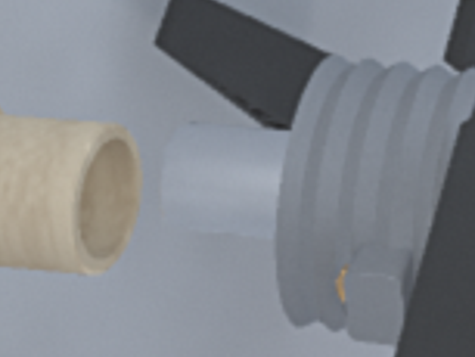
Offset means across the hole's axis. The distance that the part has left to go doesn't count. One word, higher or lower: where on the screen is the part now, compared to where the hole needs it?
higher
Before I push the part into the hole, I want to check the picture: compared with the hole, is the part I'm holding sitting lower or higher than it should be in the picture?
higher
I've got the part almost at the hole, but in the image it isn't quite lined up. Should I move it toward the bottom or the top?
bottom
